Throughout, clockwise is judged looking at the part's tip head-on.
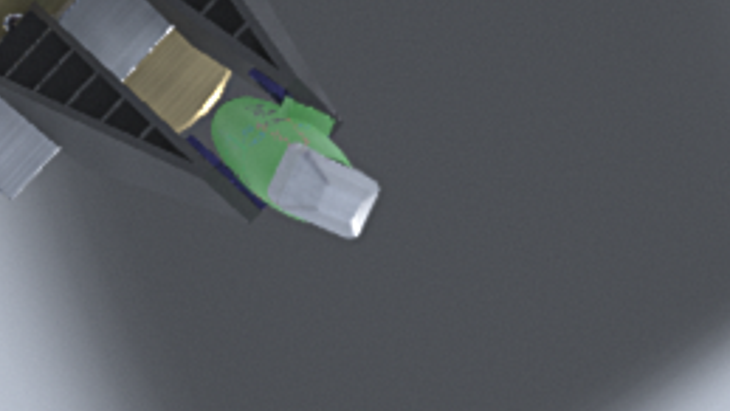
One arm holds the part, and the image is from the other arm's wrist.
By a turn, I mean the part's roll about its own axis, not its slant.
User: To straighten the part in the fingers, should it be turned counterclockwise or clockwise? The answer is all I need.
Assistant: Clockwise

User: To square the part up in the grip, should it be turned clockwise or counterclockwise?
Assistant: Clockwise
